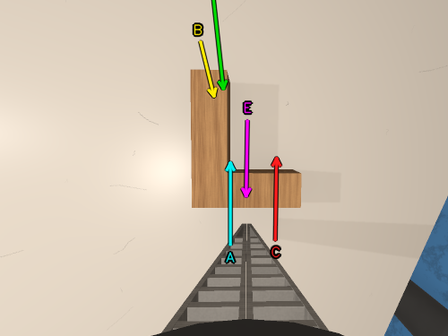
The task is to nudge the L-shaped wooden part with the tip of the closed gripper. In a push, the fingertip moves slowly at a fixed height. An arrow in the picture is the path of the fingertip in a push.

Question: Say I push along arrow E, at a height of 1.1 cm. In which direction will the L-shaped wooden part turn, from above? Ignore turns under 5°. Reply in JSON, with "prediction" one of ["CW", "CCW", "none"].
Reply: {"prediction": "CW"}
